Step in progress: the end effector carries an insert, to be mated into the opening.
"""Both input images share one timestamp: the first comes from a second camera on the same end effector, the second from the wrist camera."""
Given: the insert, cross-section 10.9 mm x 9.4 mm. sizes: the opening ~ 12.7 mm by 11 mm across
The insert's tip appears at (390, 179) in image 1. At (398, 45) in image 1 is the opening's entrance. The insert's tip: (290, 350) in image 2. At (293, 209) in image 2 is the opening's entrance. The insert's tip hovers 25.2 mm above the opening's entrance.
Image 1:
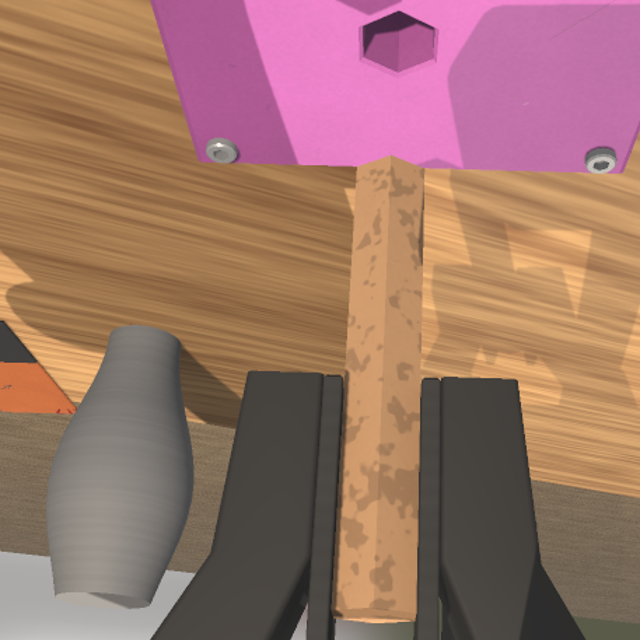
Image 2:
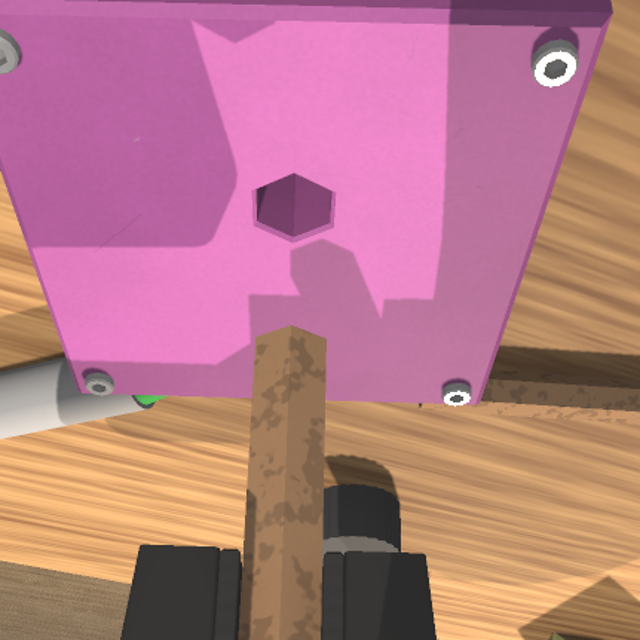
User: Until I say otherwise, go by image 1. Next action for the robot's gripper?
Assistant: It's lined up and straight, so slide it straight in.
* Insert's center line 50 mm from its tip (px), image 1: (377, 524)
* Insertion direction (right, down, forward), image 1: [0.04, -0.91, 0.42]
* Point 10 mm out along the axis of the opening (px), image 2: (291, 262)
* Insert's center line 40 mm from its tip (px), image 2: (280, 628)
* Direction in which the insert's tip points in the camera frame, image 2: [0.04, -0.91, 0.42]
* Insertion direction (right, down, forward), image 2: [0.04, -0.91, 0.42]
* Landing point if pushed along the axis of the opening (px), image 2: (296, 209)
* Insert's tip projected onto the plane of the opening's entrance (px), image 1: (395, 45)
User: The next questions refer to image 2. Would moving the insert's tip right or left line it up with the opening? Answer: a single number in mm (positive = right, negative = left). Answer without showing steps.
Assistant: -0.4
